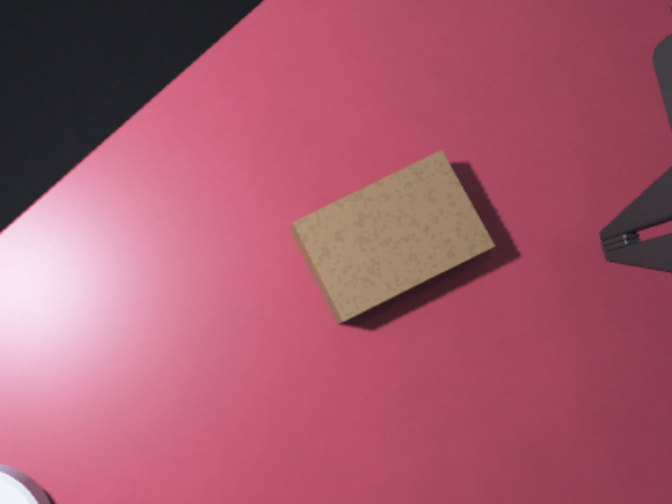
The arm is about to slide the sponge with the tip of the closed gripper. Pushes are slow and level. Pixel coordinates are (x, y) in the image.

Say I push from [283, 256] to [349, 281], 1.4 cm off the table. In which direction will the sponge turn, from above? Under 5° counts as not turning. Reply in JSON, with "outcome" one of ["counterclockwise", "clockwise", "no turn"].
{"outcome": "counterclockwise"}
